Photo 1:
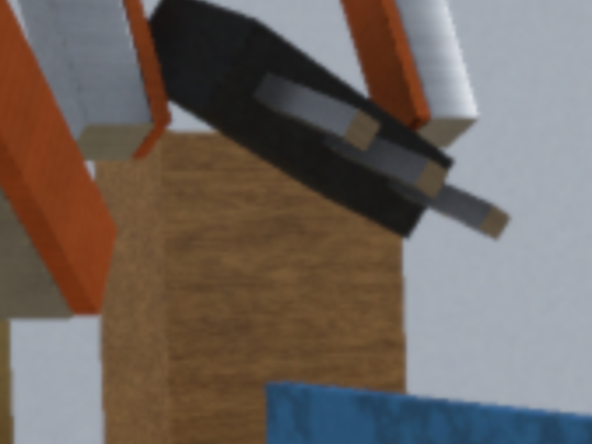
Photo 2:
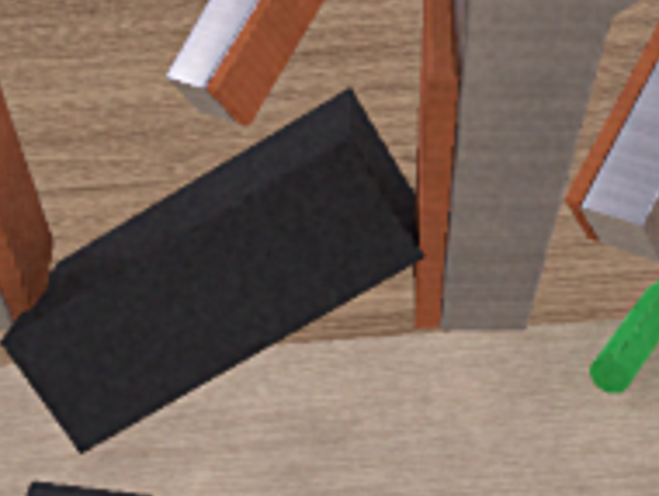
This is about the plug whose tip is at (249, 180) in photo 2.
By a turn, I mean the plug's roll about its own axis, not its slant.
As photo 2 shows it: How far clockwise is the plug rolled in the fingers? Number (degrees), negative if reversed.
-31
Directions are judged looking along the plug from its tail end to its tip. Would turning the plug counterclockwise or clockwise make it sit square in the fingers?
Clockwise
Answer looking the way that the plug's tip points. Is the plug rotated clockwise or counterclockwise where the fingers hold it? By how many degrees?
Counterclockwise, 31°
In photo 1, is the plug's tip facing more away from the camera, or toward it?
Toward
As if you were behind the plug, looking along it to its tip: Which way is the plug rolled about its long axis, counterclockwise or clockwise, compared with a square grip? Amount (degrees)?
Counterclockwise, 31°
